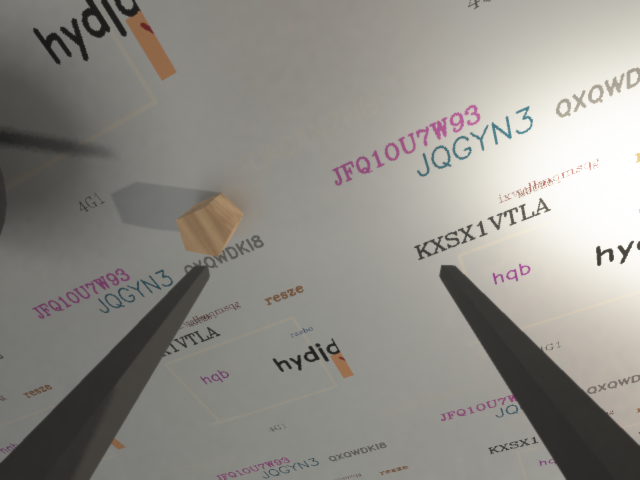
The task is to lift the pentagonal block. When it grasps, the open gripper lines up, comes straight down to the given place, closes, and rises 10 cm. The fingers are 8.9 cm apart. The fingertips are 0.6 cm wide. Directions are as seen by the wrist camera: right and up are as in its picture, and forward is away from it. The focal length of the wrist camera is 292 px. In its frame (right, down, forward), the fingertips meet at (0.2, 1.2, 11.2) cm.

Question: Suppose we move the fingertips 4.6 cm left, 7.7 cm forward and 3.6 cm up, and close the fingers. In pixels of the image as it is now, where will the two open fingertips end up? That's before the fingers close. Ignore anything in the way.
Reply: (183, 202) and (320, 202)

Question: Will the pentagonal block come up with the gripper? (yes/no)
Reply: no
